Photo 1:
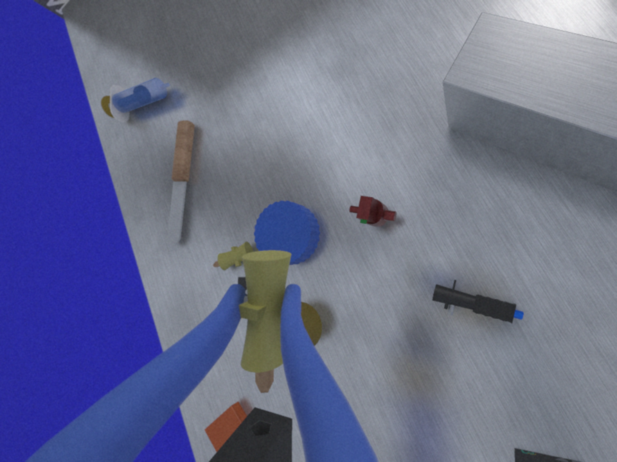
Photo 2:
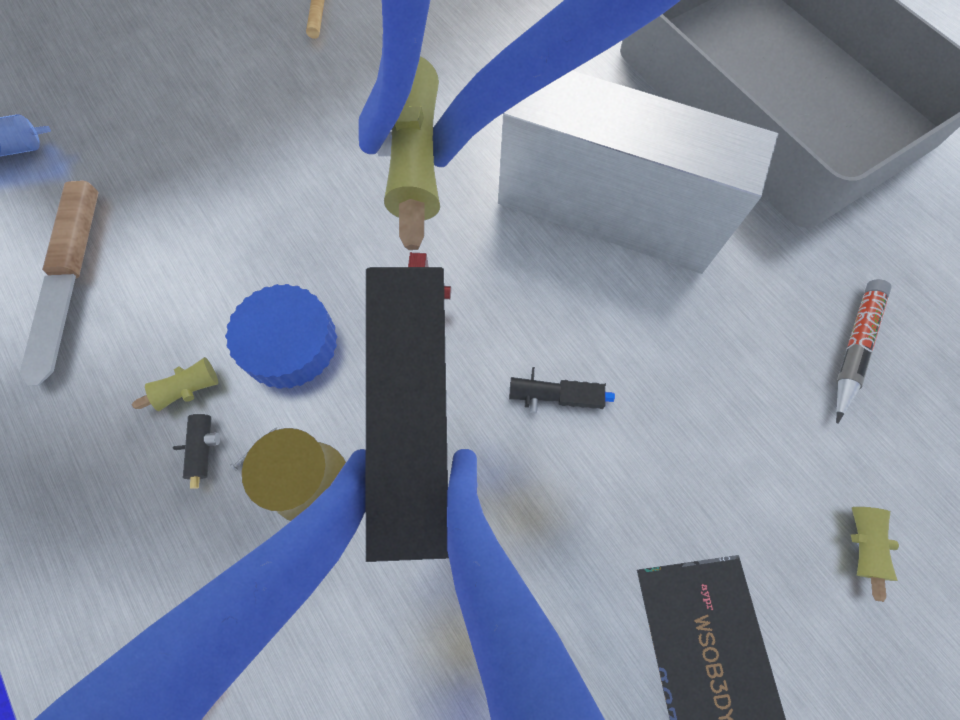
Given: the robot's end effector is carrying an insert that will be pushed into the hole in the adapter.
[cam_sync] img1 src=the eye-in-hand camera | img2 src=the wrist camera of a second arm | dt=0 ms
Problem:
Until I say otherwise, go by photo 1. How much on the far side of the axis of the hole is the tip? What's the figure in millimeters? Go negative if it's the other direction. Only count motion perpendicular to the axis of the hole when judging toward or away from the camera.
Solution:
2.1

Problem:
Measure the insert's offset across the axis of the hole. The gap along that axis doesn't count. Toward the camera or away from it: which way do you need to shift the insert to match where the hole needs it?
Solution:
Toward

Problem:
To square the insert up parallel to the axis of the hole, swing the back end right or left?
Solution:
left

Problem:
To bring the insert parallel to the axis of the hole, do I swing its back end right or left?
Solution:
left

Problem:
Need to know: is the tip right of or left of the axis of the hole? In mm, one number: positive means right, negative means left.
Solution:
1.2

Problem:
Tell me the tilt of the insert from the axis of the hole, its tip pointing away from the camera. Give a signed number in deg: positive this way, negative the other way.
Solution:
-3
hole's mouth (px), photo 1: (260, 427)
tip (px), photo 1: (264, 389)
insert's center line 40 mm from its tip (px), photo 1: (267, 268)
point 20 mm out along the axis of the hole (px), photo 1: (260, 370)
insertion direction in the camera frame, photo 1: [-0.01, 0.99, 0.17]
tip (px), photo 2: (412, 247)
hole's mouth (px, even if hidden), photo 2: (412, 295)
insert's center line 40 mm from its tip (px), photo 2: (412, 94)
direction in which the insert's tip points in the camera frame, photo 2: [0.02, 0.98, -0.18]
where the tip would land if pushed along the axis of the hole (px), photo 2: (413, 297)
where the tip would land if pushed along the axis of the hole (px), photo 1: (264, 423)
